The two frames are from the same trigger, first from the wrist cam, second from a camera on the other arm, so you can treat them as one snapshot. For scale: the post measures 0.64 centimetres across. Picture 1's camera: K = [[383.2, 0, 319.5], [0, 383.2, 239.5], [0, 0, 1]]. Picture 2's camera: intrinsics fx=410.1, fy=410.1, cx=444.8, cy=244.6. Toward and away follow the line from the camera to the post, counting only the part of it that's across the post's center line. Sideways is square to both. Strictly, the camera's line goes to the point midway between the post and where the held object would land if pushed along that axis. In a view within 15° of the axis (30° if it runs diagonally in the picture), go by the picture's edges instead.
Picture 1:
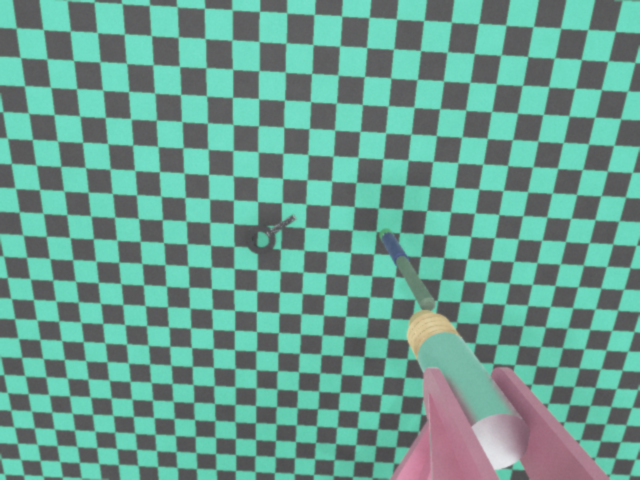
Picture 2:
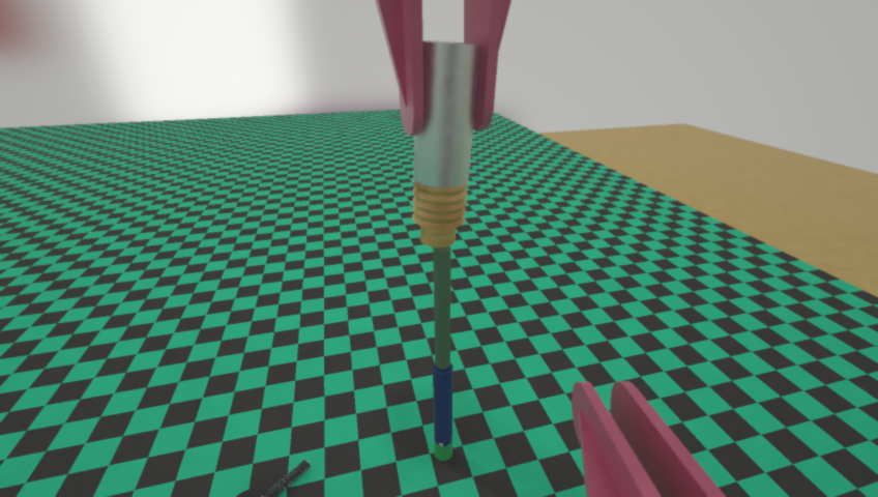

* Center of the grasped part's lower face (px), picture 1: [423, 322]
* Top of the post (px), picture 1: [428, 306]
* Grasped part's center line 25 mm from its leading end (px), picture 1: [445, 359]
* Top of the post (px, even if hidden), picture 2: [441, 245]
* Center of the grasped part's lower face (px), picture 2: [437, 240]
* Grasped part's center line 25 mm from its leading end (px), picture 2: [441, 168]
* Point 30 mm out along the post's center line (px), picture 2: [441, 163]
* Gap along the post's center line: 5 mm
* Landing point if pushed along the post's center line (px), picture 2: [437, 253]
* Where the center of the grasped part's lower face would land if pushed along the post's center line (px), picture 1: [420, 317]
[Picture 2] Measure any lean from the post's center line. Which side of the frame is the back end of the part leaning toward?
Right
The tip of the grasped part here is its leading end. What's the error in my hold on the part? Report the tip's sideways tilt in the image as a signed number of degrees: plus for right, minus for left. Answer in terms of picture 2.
-3°
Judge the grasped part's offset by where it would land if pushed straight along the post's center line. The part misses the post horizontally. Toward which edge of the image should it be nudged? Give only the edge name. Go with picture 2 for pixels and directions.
right
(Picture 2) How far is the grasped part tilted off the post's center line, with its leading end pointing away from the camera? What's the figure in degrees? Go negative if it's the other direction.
0
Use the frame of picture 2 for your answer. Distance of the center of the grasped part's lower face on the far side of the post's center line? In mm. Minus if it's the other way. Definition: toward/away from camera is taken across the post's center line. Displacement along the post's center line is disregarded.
-6
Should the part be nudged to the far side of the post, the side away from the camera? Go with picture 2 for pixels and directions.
Yes
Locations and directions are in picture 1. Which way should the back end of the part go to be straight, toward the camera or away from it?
Toward the camera, by 3°.
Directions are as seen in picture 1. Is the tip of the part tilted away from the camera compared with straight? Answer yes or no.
no
